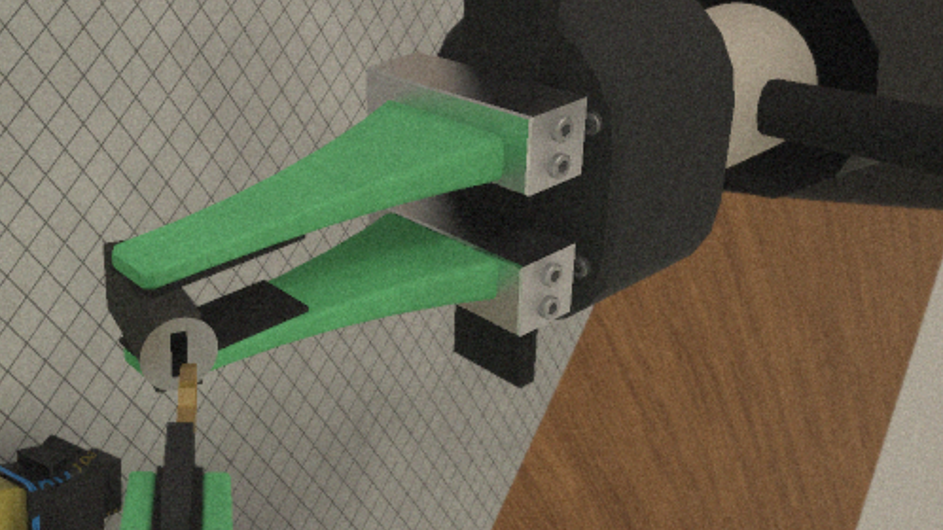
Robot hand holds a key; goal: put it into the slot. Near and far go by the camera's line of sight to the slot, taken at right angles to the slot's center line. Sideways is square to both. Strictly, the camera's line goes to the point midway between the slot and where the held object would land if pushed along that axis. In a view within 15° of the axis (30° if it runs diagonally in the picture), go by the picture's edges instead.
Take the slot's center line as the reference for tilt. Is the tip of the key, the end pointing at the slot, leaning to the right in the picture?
Yes
